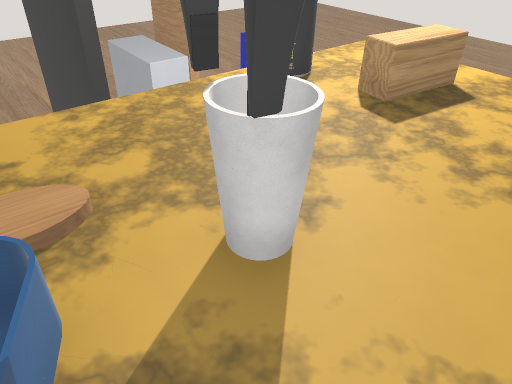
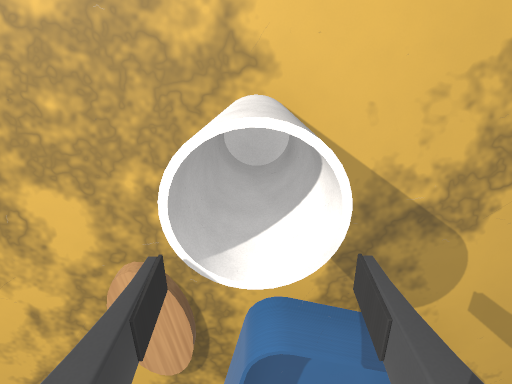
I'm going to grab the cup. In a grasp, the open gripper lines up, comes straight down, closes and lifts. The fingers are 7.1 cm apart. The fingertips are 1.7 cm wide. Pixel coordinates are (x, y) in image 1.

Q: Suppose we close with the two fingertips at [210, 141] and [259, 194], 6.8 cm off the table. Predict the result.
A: It's held firmly, and lifts cleanly.
